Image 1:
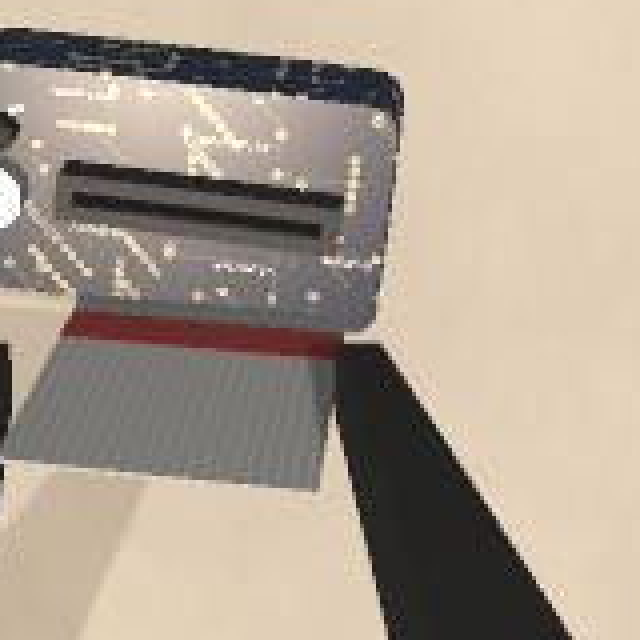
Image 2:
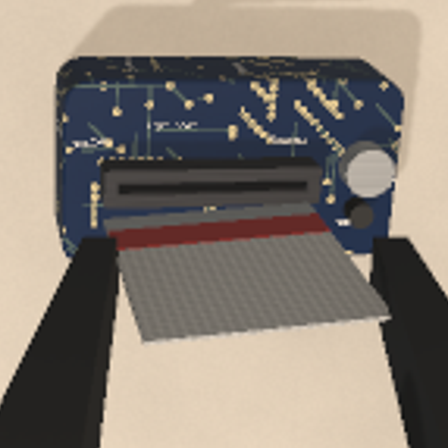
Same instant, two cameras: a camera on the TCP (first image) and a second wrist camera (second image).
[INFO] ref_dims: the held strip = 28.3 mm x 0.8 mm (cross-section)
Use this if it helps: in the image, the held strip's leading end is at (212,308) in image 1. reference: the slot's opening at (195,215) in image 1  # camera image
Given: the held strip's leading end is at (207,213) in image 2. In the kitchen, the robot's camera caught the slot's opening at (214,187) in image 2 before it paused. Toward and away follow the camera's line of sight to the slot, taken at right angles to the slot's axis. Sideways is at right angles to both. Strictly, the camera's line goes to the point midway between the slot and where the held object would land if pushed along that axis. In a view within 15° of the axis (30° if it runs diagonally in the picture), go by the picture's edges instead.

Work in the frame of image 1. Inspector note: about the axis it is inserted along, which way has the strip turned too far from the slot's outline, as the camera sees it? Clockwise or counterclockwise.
counterclockwise

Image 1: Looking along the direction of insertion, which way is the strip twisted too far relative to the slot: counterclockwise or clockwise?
counterclockwise

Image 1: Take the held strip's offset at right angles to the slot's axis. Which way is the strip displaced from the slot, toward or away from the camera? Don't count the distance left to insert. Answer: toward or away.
away

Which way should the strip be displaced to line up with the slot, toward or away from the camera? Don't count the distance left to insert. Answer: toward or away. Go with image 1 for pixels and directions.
toward
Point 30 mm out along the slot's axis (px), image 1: (146,329)
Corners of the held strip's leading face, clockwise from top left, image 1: (85,294), (342,316), (342,323), (85,301)
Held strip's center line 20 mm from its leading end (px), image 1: (180,399)
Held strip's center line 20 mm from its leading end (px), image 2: (242,276)
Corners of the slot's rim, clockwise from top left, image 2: (119,185), (307,181), (306,190), (119,194)
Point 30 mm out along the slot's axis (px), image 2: (264,272)
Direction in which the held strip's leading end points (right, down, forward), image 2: [-0.20, -0.38, 0.90]
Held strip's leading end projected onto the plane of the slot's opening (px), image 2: (183,169)
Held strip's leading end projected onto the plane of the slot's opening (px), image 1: (234,244)
